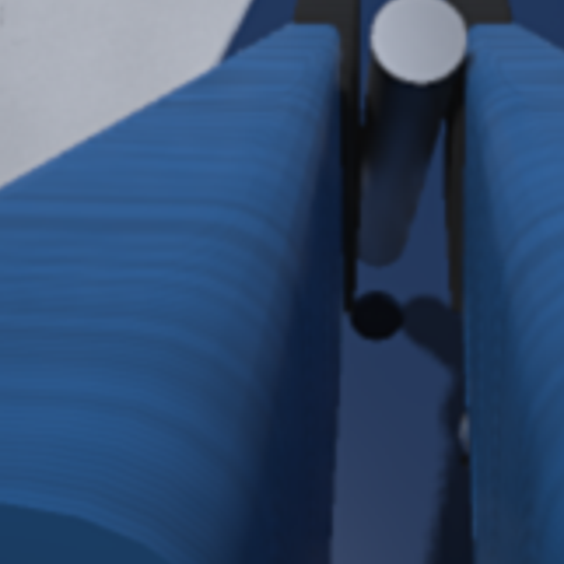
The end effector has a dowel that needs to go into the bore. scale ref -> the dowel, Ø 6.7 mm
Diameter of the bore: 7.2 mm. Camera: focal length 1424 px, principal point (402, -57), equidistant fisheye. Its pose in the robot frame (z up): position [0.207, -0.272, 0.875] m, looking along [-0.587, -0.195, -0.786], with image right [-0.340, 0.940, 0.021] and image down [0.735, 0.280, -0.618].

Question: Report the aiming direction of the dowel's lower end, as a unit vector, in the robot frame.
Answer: [-0.21, -0.12, -0.97]
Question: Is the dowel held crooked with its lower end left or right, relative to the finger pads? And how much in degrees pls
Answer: 3° left
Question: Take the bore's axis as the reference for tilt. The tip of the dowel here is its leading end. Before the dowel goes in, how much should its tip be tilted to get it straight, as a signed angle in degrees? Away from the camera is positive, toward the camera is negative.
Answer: -14°
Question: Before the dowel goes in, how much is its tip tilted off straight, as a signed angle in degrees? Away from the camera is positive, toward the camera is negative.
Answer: +14°
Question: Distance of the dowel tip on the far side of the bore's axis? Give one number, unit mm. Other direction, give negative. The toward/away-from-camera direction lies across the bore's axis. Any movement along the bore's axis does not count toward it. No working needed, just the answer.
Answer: 0.2
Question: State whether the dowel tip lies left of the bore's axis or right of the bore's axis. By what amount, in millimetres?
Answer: 0.0 mm
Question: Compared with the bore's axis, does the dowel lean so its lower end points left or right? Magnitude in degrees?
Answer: 2° left
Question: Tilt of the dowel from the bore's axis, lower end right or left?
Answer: left
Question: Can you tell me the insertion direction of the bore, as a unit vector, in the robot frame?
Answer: [0.00, 0.00, -1.00]
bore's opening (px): (376, 315)
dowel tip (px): (377, 239)
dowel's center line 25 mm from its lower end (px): (388, 185)
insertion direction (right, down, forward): [-0.02, 0.62, 0.79]
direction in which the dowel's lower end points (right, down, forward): [-0.06, 0.41, 0.91]
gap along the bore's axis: 22.3 mm
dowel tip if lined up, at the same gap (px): (377, 240)
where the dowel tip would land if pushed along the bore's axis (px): (376, 314)
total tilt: 14°
